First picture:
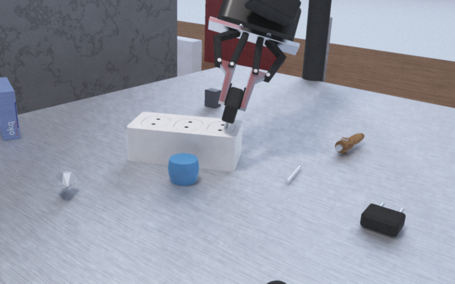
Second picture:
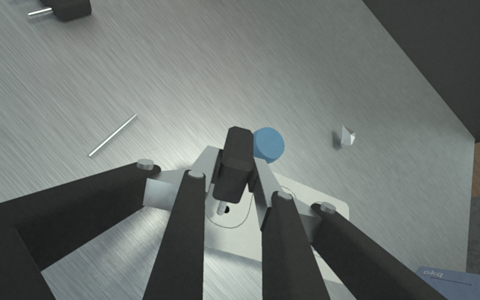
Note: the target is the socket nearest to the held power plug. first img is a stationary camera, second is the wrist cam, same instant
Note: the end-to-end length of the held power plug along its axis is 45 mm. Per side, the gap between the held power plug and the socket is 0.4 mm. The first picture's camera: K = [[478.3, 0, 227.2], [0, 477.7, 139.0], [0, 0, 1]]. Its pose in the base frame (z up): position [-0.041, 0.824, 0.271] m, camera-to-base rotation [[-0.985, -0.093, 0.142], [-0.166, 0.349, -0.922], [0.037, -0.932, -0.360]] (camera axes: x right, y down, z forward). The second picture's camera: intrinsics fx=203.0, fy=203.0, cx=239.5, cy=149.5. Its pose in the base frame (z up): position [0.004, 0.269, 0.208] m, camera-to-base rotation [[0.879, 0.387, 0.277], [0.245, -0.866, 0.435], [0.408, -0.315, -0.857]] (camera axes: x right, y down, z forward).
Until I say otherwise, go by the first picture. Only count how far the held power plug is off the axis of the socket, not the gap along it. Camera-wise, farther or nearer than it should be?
Farther

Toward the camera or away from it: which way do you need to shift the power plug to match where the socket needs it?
Toward

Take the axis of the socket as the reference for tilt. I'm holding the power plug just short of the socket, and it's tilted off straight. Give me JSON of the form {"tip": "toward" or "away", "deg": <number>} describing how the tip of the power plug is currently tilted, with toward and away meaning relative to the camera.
{"tip": "away", "deg": 32}

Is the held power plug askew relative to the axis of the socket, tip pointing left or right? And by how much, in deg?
9 degrees left

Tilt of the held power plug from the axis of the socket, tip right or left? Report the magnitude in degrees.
9 degrees left
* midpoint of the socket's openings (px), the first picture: (221, 127)
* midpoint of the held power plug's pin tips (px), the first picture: (227, 121)
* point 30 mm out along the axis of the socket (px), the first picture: (222, 103)
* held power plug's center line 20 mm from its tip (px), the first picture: (230, 111)
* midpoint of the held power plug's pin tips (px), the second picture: (222, 200)
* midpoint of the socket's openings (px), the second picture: (230, 195)
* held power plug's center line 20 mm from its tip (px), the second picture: (229, 177)
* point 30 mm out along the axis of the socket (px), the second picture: (250, 188)
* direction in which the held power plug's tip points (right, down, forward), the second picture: [-0.26, 0.78, 0.57]
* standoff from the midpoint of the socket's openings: 0.0058 m
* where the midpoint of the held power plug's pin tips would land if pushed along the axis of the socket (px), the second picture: (219, 201)
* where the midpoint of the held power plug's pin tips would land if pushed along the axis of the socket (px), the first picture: (227, 126)

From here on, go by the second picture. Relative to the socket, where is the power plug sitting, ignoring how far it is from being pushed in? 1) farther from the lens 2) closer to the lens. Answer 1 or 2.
2

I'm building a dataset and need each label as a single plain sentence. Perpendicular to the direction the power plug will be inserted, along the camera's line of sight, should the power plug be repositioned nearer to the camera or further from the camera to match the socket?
It should be repositioned further from the camera.

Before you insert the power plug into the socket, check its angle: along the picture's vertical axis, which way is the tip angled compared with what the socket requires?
Down

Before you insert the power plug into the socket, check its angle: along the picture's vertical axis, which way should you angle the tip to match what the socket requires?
Up
